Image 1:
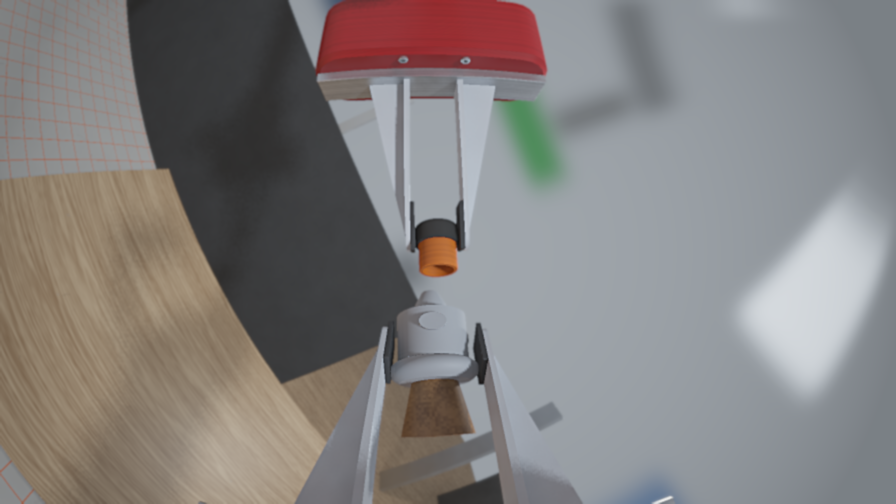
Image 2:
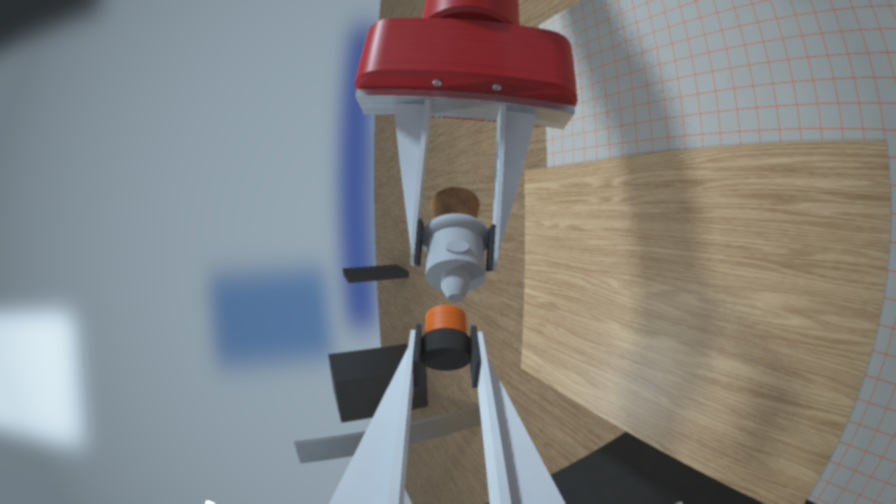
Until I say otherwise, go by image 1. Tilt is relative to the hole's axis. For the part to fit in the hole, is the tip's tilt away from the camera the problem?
Yes
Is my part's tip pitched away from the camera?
Yes.
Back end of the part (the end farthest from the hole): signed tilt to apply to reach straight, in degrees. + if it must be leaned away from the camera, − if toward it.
8°
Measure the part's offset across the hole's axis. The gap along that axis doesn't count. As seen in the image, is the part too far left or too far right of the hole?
Too far left
